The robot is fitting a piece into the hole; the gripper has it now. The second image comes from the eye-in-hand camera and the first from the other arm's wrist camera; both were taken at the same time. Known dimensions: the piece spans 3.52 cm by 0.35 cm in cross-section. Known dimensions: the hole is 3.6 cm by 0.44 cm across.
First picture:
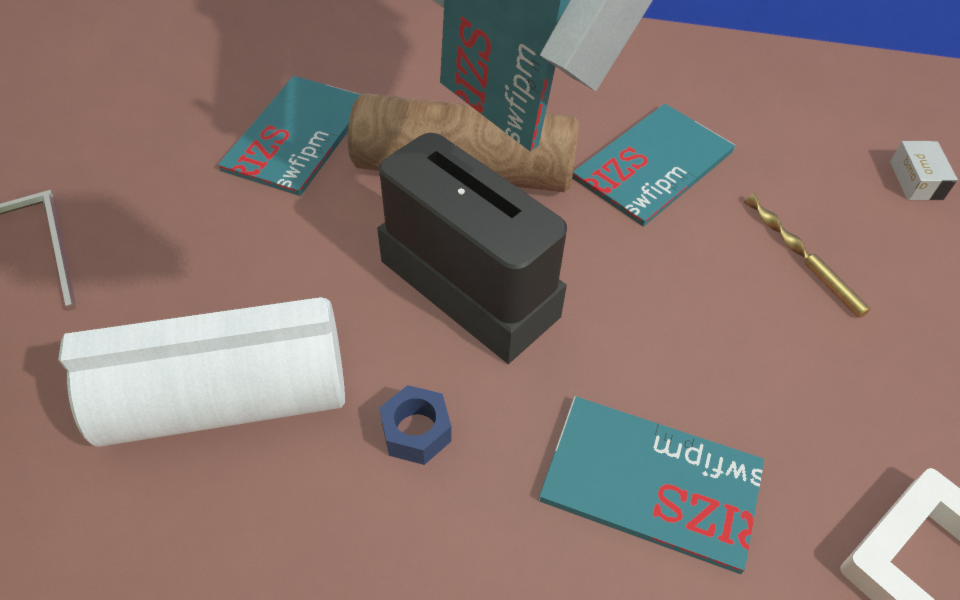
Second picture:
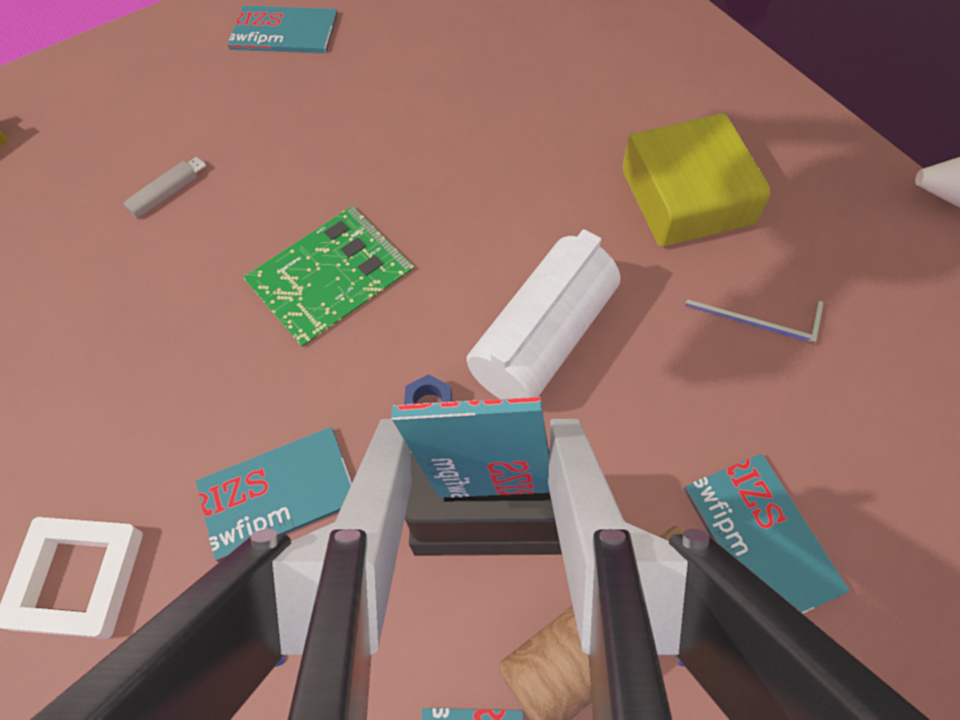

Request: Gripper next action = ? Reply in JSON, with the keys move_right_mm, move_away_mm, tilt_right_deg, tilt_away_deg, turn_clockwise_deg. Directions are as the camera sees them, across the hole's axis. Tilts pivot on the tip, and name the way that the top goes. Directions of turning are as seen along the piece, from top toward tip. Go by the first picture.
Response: {"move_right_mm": -3.9, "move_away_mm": -4.1, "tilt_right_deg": -4, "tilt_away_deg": 5, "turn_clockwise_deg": 0}
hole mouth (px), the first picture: (472, 183)
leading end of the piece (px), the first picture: (488, 113)
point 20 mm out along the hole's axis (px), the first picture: (473, 132)
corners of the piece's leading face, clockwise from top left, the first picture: (439, 83), (448, 77), (538, 145), (530, 152)
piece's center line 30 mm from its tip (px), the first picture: (499, 26)
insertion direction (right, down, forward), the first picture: [-0.02, 0.60, 0.80]
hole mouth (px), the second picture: (497, 494)
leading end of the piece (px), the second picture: (496, 489)
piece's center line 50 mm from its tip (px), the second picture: (470, 422)
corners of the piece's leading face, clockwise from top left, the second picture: (439, 486), (553, 481), (554, 492), (438, 497)
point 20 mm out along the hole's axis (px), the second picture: (496, 475)
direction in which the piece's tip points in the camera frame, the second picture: [0.14, 0.48, 0.87]
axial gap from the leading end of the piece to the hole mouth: 23.4 mm
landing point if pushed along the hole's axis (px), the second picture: (497, 511)
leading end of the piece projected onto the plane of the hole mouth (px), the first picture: (486, 174)
